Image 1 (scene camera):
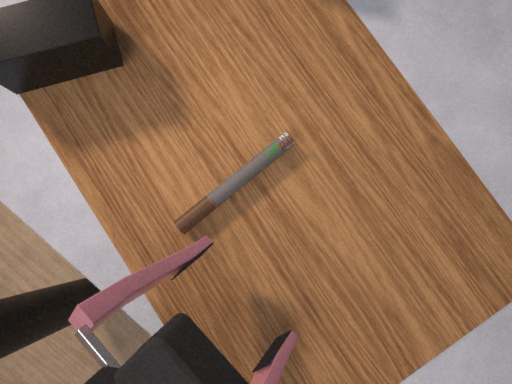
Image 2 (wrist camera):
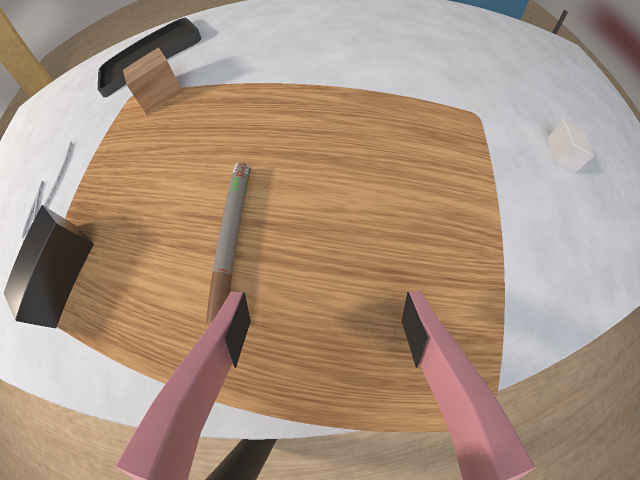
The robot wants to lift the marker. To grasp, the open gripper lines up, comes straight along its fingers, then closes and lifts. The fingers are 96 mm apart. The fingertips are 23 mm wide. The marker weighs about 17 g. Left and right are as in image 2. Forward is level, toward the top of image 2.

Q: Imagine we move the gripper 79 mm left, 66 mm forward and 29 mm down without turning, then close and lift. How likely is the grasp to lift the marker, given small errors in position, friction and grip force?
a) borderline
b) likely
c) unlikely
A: b

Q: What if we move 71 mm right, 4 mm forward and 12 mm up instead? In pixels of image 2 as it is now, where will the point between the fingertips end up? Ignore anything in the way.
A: [444, 296]

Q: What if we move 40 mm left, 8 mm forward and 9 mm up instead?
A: [257, 293]

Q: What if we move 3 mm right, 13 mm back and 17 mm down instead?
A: [331, 331]

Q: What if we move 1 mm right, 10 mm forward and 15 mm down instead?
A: [327, 295]
